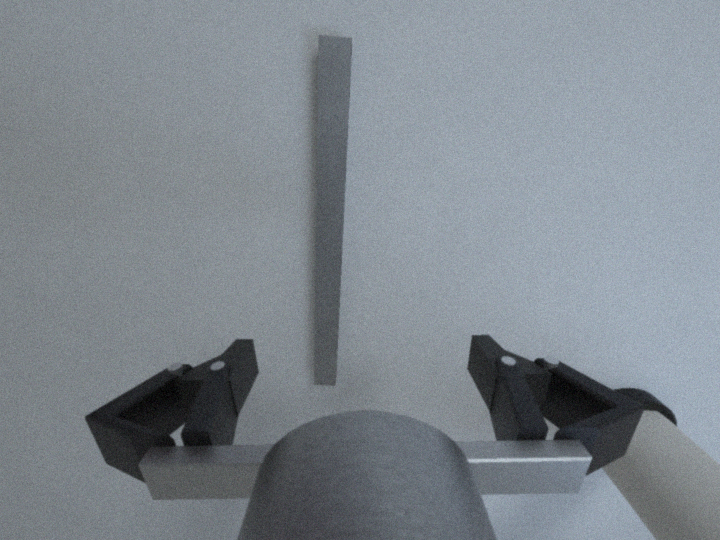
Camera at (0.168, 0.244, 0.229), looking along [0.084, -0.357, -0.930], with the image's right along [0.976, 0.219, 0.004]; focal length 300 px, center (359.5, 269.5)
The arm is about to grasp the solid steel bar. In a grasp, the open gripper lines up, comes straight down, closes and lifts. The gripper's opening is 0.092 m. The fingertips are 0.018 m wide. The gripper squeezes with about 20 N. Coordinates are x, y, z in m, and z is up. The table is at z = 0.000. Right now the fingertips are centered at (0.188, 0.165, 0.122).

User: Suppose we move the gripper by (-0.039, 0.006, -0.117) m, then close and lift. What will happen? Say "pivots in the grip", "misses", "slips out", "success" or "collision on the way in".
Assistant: success

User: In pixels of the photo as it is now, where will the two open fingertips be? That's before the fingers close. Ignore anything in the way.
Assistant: (254, 246) and (372, 243)
